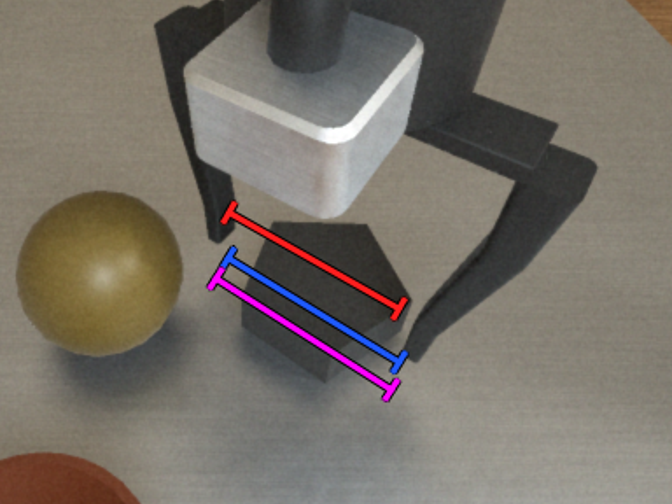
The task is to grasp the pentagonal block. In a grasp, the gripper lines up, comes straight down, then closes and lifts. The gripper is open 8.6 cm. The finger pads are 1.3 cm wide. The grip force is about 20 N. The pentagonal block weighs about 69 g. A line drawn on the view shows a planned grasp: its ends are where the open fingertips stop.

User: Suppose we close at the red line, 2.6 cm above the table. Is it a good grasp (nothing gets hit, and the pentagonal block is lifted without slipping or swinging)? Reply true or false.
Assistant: false
